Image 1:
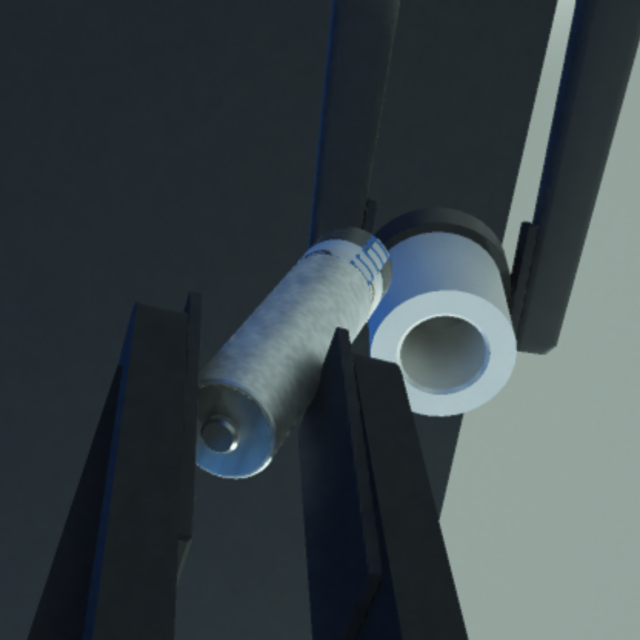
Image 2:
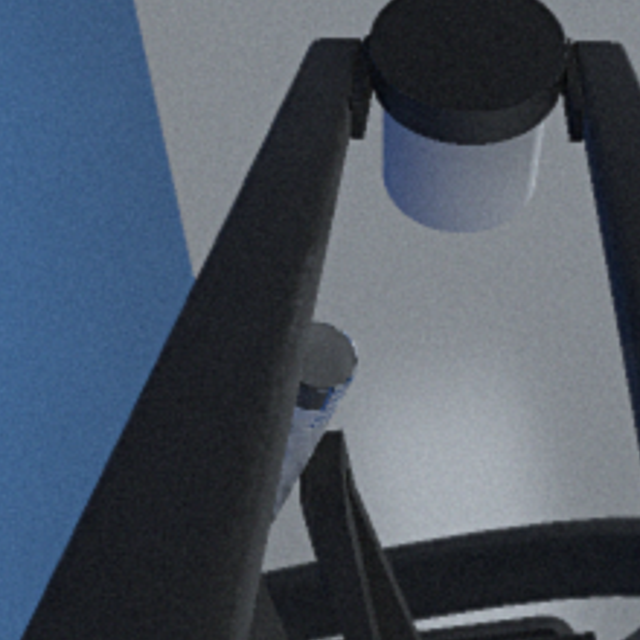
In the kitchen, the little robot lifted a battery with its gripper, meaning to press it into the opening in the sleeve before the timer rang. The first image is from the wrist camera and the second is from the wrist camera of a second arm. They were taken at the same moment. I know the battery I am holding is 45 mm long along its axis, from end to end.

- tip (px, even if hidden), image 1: (351, 267)
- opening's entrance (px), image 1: (443, 355)
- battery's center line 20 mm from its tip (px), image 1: (301, 331)
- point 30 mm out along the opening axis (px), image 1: (461, 481)
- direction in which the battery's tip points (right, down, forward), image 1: [0.33, -0.46, 0.82]
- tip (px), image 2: (320, 354)
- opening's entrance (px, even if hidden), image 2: (459, 171)
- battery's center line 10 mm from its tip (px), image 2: (301, 393)
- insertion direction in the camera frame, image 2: [0.05, -0.70, -0.71]
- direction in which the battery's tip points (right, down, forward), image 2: [0.35, -0.68, -0.64]
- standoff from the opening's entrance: 15.8 mm
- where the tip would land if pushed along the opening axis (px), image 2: (315, 285)
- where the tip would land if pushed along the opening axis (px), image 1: (349, 212)
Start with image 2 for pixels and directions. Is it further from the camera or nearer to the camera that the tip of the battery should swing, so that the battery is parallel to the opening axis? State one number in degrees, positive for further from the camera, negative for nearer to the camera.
-1
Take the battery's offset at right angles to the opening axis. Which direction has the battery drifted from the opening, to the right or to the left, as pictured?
It has drifted to the left.
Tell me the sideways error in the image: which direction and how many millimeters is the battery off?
Left, 18.1 mm
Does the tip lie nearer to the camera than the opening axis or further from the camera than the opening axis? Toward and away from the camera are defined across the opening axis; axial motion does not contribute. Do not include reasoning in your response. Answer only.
nearer
